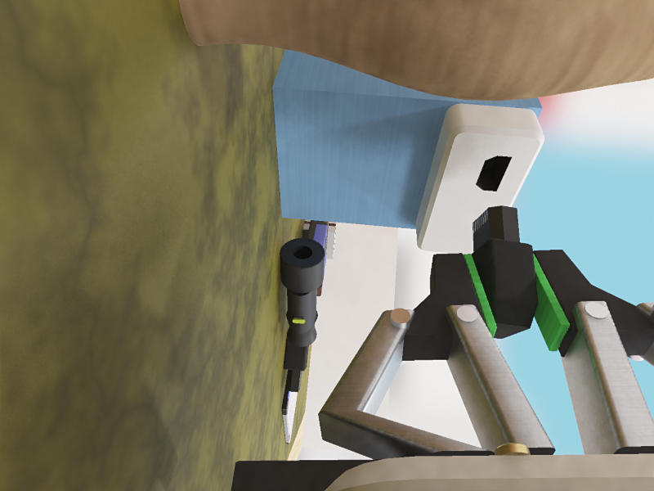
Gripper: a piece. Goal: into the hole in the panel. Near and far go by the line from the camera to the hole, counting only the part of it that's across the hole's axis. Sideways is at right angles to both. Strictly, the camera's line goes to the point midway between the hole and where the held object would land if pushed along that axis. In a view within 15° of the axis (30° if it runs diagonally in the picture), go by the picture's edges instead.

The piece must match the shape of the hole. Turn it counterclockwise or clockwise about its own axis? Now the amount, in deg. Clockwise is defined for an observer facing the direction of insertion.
8° counterclockwise

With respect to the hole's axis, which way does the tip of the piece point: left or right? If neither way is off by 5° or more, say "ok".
Right

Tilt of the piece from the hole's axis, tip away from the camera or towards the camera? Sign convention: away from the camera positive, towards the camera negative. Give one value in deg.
-15

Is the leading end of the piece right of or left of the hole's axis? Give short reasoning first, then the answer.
Tip at [492, 216], hole at [492, 173]
Gap along the axis ≈ 19.8 mm
Pushed straight in, it lands at [482, 173]
Its miss has a component of 9.3 px left
Scale that way ≈ 3.32 px/mm
Offset = 9.3 / 3.32 = 2.8 mm
Final answer: Left

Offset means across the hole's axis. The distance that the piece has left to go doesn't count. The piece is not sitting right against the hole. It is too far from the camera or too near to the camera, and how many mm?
Too near to the camera, by 1.4 mm.

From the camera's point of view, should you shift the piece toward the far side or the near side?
The far side

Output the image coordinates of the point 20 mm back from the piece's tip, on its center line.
[495, 280]

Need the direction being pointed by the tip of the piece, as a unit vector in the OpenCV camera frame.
[0.10, -0.91, 0.40]

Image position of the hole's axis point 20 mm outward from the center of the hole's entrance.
[502, 218]

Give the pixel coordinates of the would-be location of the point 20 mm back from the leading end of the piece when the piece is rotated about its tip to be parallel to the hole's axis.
[503, 270]
